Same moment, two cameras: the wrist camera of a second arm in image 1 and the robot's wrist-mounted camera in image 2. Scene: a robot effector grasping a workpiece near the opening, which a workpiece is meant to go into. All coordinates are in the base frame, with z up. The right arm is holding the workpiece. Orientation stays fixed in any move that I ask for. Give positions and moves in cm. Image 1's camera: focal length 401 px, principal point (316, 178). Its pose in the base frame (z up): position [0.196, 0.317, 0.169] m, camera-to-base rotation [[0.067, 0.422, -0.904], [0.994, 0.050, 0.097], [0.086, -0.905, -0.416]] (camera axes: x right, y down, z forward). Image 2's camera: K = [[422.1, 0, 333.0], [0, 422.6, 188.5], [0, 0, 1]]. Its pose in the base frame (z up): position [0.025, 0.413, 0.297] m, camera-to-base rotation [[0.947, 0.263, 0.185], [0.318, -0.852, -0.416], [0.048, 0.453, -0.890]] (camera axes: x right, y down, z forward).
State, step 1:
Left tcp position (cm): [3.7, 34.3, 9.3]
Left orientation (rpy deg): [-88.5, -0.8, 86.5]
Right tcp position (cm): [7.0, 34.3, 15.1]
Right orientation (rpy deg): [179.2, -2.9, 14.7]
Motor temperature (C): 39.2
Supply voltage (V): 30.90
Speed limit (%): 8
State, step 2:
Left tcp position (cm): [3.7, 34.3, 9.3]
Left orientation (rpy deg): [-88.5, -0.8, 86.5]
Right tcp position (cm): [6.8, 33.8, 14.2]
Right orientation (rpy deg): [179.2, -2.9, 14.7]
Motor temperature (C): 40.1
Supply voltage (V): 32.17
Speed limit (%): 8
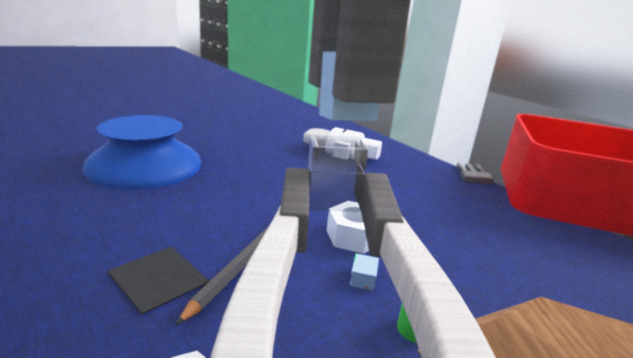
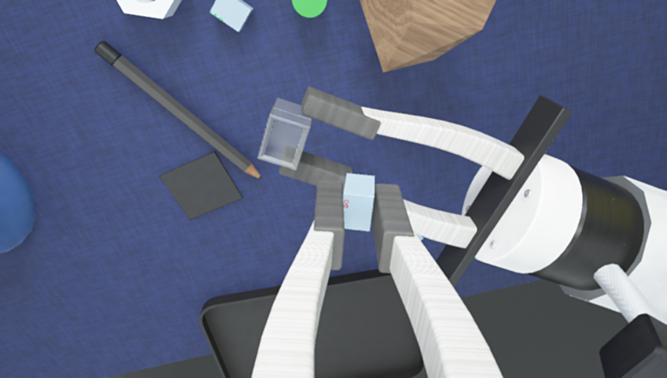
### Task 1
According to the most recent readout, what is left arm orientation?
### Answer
[-88.5, -0.8, 86.5]

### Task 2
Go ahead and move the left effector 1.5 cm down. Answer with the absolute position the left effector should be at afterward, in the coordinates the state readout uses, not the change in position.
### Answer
[3.7, 34.3, 7.8]

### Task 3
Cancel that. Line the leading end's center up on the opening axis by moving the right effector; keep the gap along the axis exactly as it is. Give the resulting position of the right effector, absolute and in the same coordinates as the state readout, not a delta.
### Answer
[3.1, 34.1, 14.0]

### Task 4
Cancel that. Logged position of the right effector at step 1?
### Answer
[7.0, 34.3, 15.1]
